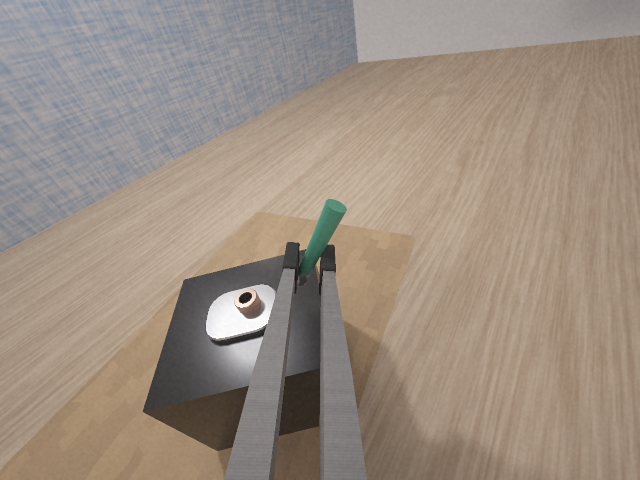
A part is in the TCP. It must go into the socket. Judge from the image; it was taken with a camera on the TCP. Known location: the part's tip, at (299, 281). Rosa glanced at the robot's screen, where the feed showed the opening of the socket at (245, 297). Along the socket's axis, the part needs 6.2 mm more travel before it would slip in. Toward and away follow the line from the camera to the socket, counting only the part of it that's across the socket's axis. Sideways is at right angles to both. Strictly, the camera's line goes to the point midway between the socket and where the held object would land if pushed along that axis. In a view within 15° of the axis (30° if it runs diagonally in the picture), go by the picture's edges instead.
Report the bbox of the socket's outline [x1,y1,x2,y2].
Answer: [239, 292, 251, 303]
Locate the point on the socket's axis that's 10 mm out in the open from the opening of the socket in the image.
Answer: (238, 286)
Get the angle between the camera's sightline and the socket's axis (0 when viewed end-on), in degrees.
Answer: 45
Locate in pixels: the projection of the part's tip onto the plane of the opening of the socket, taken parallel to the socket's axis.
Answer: (302, 288)
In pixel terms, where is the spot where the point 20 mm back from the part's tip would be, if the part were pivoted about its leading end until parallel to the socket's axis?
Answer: (289, 254)
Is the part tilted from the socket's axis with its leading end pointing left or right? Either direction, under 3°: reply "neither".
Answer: Left
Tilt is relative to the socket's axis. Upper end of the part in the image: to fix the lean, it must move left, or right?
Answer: left
